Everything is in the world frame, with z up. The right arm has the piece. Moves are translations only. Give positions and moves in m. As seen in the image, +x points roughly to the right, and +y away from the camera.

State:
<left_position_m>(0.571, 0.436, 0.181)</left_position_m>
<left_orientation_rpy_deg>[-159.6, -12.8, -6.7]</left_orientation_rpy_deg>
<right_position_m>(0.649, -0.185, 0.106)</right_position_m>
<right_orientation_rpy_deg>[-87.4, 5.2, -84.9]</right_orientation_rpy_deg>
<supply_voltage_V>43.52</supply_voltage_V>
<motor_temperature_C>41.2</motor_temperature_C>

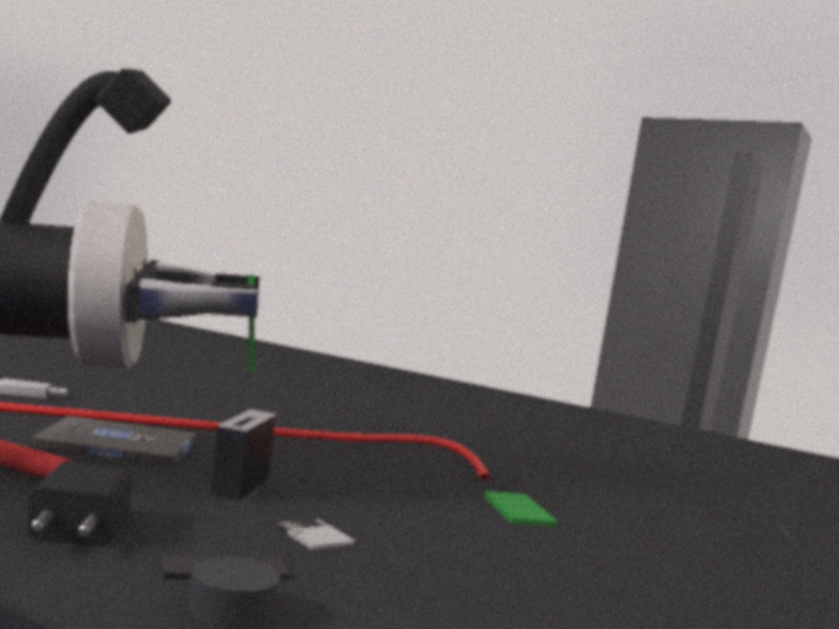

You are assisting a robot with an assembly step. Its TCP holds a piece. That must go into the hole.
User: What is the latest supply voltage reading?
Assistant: 43.52 V
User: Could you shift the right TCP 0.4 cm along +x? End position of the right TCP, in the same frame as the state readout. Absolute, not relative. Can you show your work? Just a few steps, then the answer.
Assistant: Now at (0.649, -0.185, 0.106)
Move by (0.004, 0.000, 0.000)
x: 0.649 + 0.004 = 0.653
y: -0.185 + 0.000 = -0.185
z: 0.106 + 0.000 = 0.106
Answer: (0.653, -0.185, 0.106)
